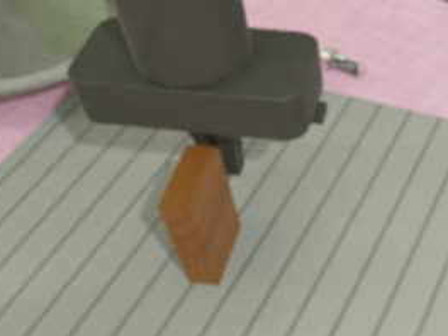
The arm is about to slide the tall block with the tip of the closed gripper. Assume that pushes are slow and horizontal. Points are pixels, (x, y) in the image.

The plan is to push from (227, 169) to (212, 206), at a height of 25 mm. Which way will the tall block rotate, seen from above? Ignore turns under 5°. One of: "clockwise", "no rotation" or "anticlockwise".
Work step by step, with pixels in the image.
In the image, it goes mostly down.
The center of mass is at (203, 217). Projected to the push's height, it's at (205, 224).
The push's line passes through the center of mass.
Pushing down, through the center of mass, slides it with almost no turn.
Answer: no rotation
